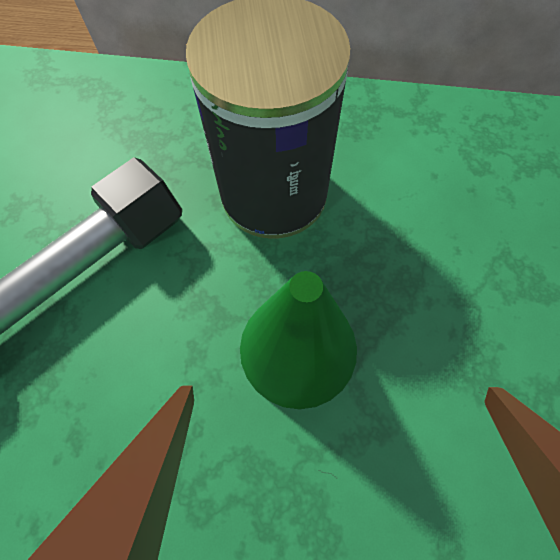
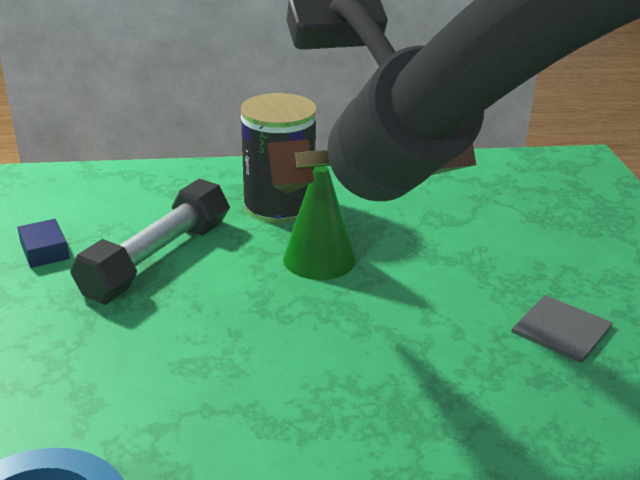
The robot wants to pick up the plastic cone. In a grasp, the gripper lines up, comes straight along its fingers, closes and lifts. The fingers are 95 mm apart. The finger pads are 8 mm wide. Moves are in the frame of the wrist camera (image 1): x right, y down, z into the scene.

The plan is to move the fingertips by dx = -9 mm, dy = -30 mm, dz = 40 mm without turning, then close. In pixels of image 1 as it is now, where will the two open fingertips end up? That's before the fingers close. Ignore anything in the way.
(191, 296) and (415, 297)

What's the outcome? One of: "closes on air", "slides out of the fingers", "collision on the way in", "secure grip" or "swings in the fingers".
secure grip
